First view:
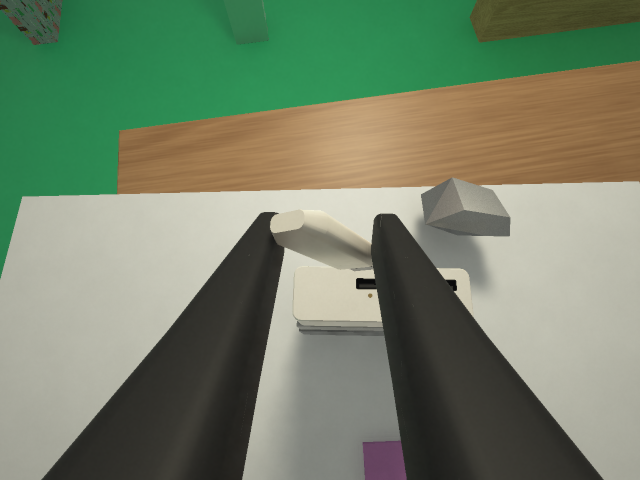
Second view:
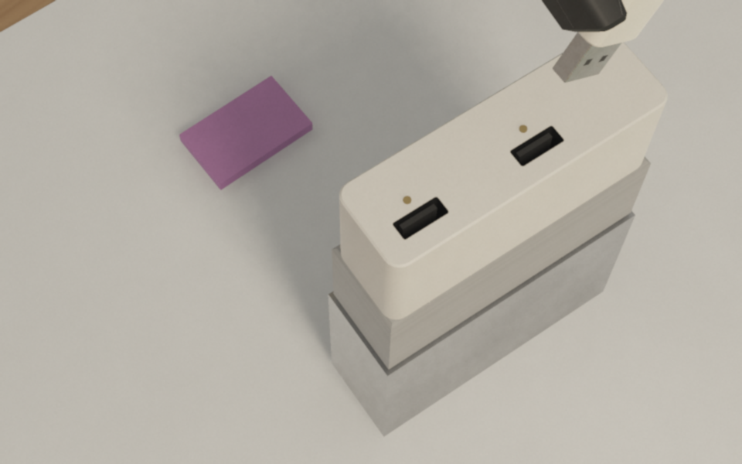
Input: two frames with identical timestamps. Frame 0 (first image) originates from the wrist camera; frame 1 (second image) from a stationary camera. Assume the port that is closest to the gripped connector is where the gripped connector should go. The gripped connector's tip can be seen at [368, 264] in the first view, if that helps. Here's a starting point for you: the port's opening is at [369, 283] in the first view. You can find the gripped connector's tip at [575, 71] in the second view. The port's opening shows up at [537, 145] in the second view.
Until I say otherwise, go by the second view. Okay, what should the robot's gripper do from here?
Tilt the gripped connector's top 18° to the left and 24° nearer to the camera, pivoting on its tip. Shift the gripped connector 4.1 mm to the left and 2.1 mm nearer to the camera. Then slide it straight in.
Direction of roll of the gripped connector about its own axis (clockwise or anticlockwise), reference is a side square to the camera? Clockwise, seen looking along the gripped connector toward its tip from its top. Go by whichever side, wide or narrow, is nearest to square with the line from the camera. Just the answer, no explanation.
clockwise
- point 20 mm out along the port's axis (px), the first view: [375, 275]
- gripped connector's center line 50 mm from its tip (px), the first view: [292, 224]
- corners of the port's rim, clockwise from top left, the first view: [356, 278], [383, 278], [383, 289], [356, 289]
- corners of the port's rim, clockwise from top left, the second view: [508, 151], [551, 124], [565, 140], [522, 167]
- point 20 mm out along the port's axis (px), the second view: [547, 101]
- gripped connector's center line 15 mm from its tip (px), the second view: [612, 20]
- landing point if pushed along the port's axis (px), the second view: [556, 142]
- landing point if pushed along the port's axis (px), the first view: [360, 279]
